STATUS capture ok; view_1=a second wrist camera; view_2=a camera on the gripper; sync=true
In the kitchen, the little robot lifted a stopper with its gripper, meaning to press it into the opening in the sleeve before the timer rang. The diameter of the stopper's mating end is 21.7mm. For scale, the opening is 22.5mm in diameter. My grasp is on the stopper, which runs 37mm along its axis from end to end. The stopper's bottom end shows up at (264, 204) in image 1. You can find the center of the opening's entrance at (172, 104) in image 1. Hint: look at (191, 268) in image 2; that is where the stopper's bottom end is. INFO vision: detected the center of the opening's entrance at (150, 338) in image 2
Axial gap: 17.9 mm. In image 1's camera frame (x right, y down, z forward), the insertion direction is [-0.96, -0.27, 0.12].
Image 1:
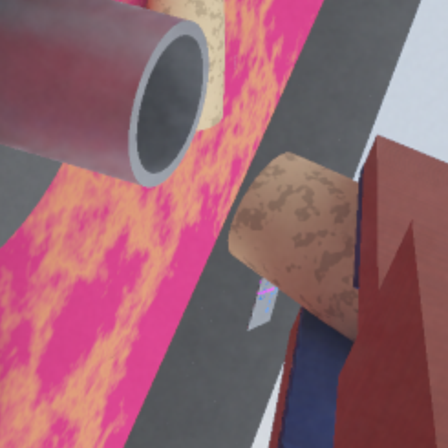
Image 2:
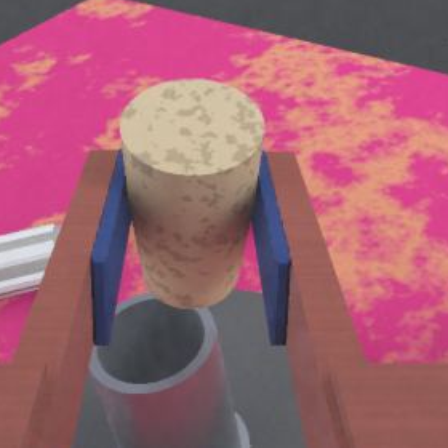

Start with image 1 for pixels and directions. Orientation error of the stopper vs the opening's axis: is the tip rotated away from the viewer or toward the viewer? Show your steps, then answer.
If it were straight, the stopper would be seen about 75° from end-on
It's seen about 70° from end-on
Its tail end leans 75 - 70 = 5° toward the viewer, so its tip points away from the viewer
=> Away
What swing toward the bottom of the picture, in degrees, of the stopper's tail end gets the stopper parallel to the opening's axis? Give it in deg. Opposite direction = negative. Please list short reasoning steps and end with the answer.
Tip at (264, 204)
10 mm back along its center line: (317, 235)
If it were straight, that would be at (324, 222)
The difference has a component of 14.0 px toward the bottom of the picture
At about 6.45 px/mm, that's 14.0 / 6.45 = 2.2 mm
Its tail end leans asin(2.2 / 10) = 13° that way, so its tip points toward the top of the picture
=> -13
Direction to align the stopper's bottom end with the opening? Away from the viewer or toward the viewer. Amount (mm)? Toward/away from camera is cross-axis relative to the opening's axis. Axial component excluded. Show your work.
Image 1: tip at (264, 204), opening at (172, 104)
Image 2: tip at (191, 268), opening at (150, 338)
Let g be the gap along the axis, d the offset away from image 1's camera, and s the offset downward in image 1
s ≈ 11.1 mm
In image 1 it looks 17.6 mm out along the axis: 0.92 g + 0.38 d - 0.02 s = 17.6
In image 2 it looks 11.0 mm across the axis (right is positive): 0.54 d + 0.84 s = 11.0
Solving: g = 18.1 mm, d = 3.1 mm
=> 3.1 mm toward
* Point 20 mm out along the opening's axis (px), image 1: (291, 138)
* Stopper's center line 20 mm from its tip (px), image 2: (191, 196)
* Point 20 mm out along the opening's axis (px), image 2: (129, 266)
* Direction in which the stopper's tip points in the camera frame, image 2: [-0.03, 0.75, 0.66]
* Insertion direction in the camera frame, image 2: [0.15, 0.84, 0.52]
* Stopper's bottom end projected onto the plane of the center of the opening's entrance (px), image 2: (206, 333)
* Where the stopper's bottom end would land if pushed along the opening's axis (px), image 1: (159, 174)
